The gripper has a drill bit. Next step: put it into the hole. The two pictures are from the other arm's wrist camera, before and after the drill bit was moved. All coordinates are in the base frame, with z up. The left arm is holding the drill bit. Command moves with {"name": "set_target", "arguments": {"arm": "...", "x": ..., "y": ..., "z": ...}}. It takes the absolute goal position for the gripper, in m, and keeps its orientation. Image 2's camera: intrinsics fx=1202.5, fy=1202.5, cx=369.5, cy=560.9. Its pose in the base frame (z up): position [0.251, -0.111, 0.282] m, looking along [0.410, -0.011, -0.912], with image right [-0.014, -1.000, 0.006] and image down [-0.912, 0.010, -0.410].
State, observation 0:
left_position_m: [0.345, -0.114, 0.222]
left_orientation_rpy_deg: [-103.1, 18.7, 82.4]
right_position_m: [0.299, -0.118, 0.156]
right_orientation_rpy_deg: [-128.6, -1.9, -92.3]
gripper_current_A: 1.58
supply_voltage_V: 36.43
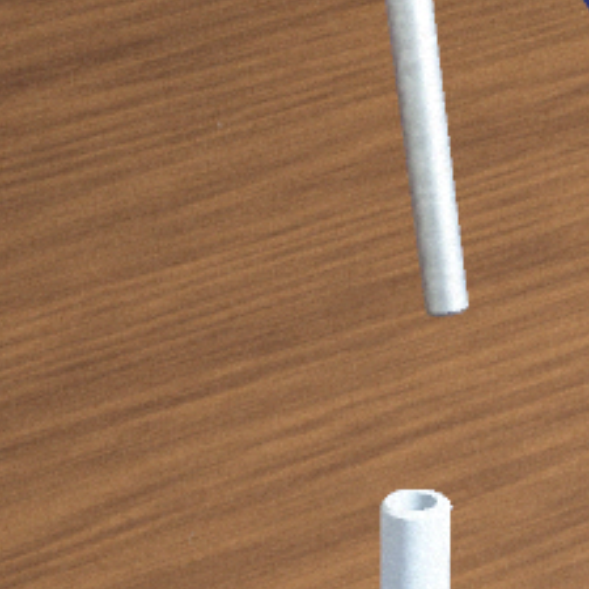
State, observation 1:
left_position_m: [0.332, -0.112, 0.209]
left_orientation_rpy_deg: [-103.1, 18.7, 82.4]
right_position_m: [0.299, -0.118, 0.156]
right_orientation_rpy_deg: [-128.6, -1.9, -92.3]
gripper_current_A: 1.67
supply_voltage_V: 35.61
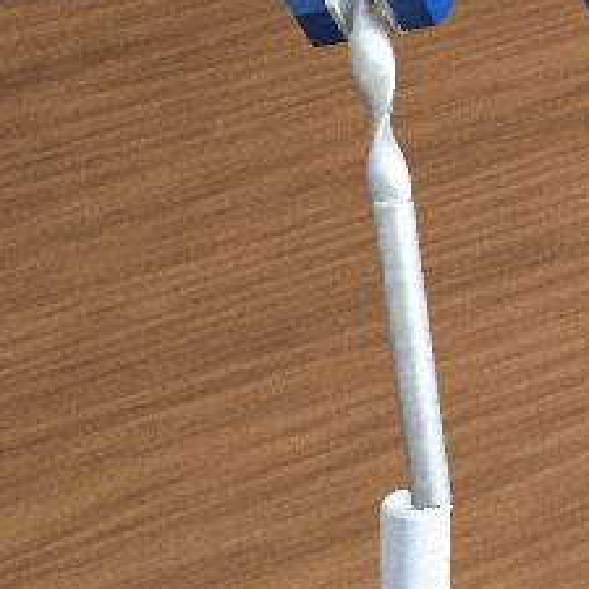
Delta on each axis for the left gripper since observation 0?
[-0.013, 0.002, -0.013]

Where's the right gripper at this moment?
[0.299, -0.118, 0.156]

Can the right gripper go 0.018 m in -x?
{"name": "set_target", "arguments": {"arm": "right", "x": 0.281, "y": -0.118, "z": 0.156}}
